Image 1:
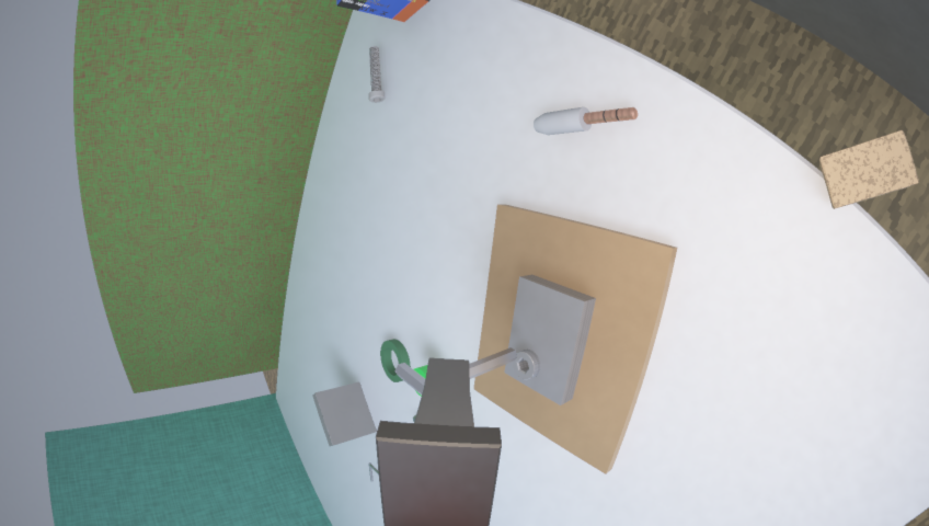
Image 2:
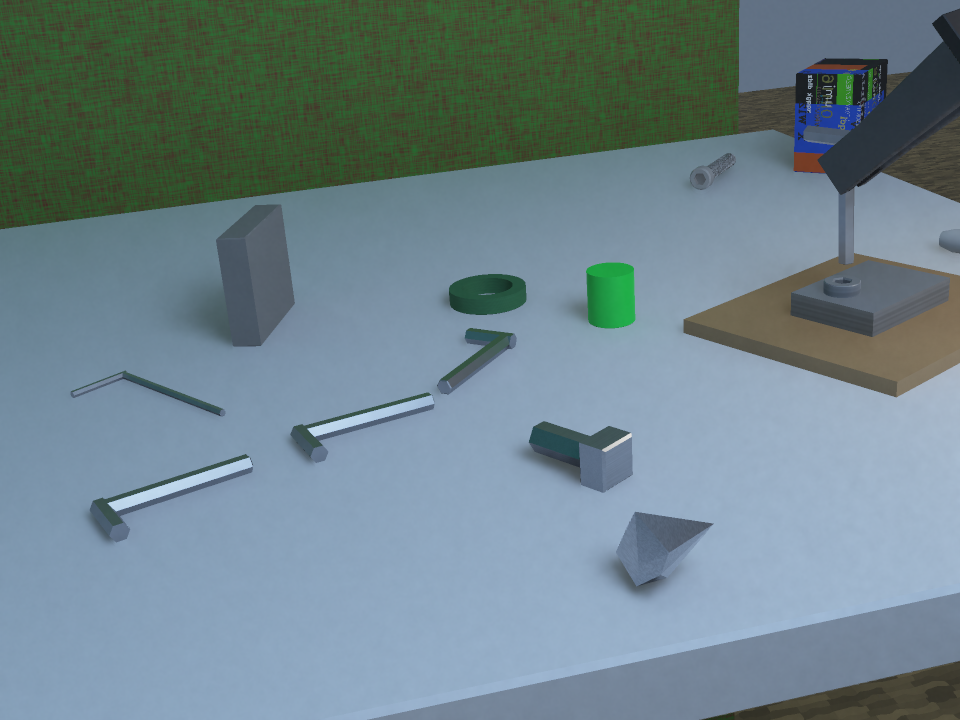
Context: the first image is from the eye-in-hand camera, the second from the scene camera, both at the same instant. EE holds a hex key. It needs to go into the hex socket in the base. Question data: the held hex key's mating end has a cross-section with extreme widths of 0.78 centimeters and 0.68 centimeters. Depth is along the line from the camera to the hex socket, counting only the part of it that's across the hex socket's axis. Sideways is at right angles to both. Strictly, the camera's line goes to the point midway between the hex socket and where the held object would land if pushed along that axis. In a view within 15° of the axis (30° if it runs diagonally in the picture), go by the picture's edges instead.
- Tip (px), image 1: (513, 353)
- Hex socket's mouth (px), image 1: (522, 365)
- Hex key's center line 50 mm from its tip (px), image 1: (441, 382)
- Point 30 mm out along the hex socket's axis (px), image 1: (484, 380)
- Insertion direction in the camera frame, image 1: [0.76, -0.09, 0.65]
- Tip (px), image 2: (846, 262)
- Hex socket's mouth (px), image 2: (842, 280)
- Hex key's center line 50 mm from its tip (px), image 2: (846, 159)
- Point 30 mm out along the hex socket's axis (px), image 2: (844, 218)
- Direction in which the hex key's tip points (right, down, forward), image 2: [0.12, 0.91, 0.41]
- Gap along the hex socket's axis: 6.2 mm
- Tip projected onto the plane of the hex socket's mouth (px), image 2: (845, 274)
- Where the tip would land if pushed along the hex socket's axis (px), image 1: (520, 351)

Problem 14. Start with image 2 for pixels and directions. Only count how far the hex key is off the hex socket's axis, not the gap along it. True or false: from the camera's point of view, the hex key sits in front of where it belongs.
False

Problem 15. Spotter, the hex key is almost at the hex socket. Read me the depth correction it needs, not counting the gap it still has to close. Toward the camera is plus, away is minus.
+8.6 mm

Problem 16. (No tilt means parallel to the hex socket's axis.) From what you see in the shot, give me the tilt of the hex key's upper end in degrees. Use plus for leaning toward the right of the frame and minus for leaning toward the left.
-2°

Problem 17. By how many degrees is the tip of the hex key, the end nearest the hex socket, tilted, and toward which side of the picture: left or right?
2° to the right

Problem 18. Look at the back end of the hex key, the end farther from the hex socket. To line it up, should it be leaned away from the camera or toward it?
Away
